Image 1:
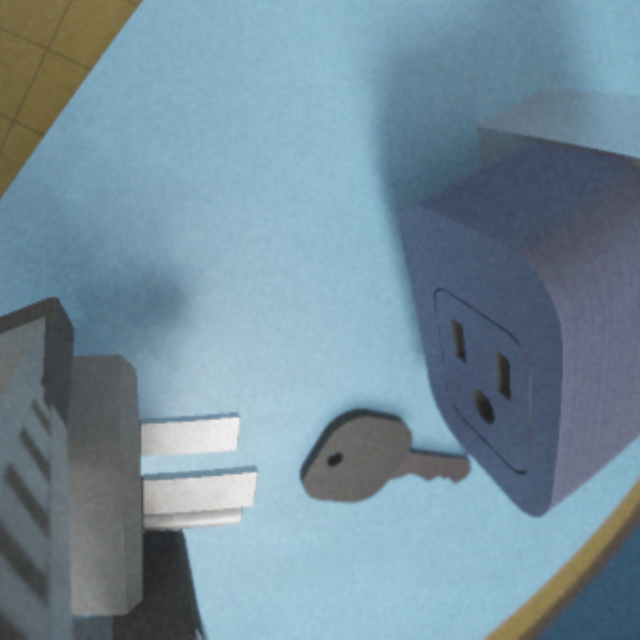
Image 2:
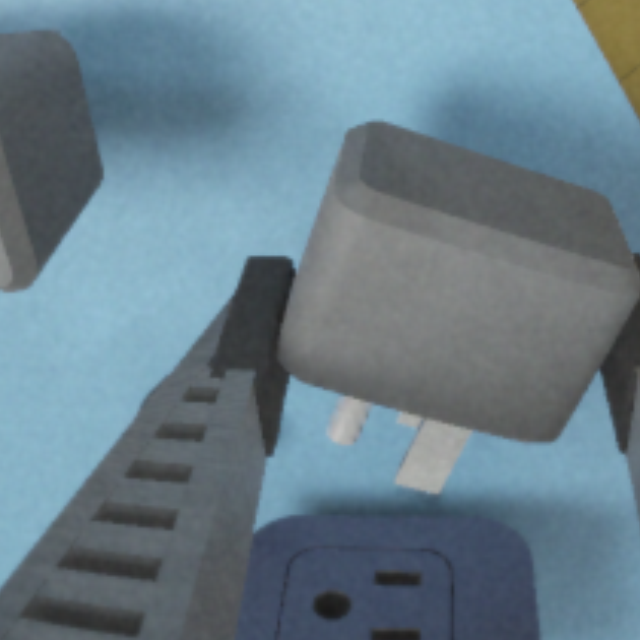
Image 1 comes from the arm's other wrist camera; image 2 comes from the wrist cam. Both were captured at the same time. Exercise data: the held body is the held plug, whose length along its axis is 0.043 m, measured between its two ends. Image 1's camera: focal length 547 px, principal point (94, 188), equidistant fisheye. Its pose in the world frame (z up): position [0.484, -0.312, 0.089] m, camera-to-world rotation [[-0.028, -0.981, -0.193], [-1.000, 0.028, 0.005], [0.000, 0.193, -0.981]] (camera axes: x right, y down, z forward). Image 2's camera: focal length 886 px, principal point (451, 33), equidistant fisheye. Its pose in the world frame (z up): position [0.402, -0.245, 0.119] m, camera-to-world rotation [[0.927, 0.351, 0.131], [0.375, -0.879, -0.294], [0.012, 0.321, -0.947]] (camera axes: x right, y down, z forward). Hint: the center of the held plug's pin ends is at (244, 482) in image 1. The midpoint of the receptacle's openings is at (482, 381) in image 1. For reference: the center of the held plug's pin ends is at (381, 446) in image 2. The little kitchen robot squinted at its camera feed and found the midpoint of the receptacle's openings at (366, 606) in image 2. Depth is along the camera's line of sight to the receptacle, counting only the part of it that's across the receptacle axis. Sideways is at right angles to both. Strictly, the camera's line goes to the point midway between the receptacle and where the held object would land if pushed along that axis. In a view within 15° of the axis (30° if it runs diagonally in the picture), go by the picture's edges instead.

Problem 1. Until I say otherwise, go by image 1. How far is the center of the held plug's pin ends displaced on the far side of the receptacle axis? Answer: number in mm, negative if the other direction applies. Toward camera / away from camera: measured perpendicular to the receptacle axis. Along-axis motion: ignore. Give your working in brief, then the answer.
Image 1: tip at (244, 482), receptacle at (482, 381)
Image 2: tip at (381, 446), receptacle at (366, 606)
Let g be the gap along the axis, d the offset away from image 1's camera, and s the offset downward in image 1
s ≈ -3.1 mm
In image 1 it looks 36.5 mm out along the axis: 0.92 g + 0.4 d + 0.01 s = 36.5
In image 2 it looks 4.6 mm across the axis (right is positive): -0.6 d - 0.8 s = 4.6
Solving: g = 41.2 mm, d = -3.5 mm
=> -3.5

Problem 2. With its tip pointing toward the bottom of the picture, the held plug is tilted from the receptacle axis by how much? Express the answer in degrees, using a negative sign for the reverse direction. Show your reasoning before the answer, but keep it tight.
Tip at (244, 482)
20 mm back along its center line: (108, 490)
If it were straight, that would be at (118, 526)
The difference has a component of 35.4 px toward the top of the picture
At about 6.38 px/mm, that's 35.4 / 6.38 = 5.5 mm
Its back end leans asin(5.5 / 20) = 16° that way, so its tip points toward the bottom of the picture
=> 16

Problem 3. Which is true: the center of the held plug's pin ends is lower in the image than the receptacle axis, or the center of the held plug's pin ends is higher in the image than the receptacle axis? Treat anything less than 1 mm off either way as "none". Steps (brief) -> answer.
Tip at (244, 482), receptacle at (482, 381)
Gap along the axis ≈ 41.4 mm
Pushed straight in, it lands at (481, 360)
Its miss has a component of 18.6 px toward the top of the picture
Scale that way ≈ 5.95 px/mm
Offset = 18.6 / 5.95 = 3.1 mm
=> Higher

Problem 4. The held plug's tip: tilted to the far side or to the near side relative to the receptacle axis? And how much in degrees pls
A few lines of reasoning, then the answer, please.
If it were straight, the held plug would be seen about 92° from end-on
It's seen about 79° from end-on
Its back end leans 92 - 79 = 13° to the near side, so its tip points to the far side
=> Far side, 13°
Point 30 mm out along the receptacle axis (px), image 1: (321, 470)
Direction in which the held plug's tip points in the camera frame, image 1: [1.00, -0.04, -0.05]
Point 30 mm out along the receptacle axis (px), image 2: (353, 496)
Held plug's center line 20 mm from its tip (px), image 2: (429, 342)
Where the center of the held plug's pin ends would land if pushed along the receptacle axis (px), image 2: (394, 607)

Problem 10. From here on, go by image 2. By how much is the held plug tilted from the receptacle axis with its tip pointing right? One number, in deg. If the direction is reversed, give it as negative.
-21

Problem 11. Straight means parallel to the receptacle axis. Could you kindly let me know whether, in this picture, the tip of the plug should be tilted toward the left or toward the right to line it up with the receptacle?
The tip should be tilted toward the right.

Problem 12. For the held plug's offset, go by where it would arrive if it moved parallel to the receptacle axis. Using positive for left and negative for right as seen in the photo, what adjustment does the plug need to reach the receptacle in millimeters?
+4.6 mm

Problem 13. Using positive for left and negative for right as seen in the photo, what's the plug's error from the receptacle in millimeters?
-4.6 mm
